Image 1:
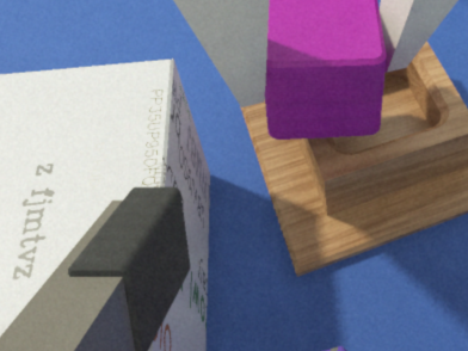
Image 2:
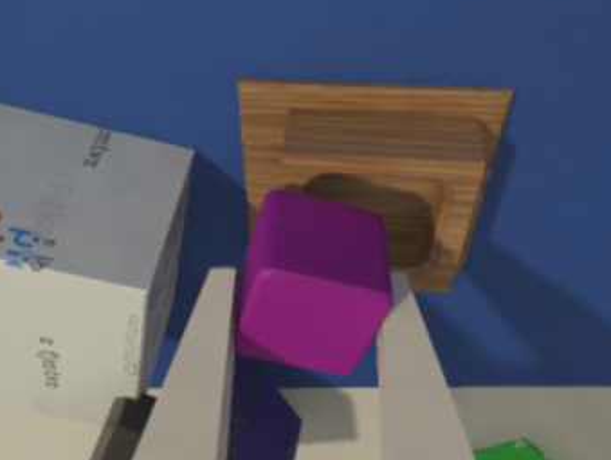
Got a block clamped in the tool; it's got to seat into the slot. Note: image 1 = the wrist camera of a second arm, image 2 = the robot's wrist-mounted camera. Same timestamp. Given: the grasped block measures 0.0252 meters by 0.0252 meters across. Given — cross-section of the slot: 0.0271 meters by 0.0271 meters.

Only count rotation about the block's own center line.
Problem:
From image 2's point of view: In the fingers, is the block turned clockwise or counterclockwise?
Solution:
Clockwise
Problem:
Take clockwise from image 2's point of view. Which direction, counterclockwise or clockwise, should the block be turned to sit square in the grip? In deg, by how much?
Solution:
Counterclockwise, 16°
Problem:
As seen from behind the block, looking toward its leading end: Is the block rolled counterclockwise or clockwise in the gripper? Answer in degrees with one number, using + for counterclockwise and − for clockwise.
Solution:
-16
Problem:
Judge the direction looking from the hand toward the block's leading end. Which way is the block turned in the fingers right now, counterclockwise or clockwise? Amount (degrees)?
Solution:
Clockwise, 16°
